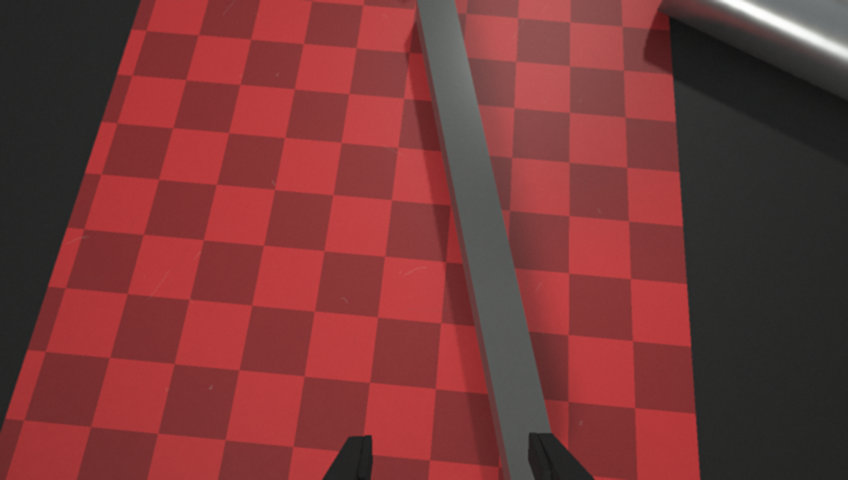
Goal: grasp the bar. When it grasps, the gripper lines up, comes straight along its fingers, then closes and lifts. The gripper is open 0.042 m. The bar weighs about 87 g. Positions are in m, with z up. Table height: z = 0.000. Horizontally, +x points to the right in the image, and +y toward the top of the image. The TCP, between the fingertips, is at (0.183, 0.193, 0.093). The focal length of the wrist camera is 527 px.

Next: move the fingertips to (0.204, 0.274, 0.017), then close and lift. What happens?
It's held firmly, and lifts cleanly.
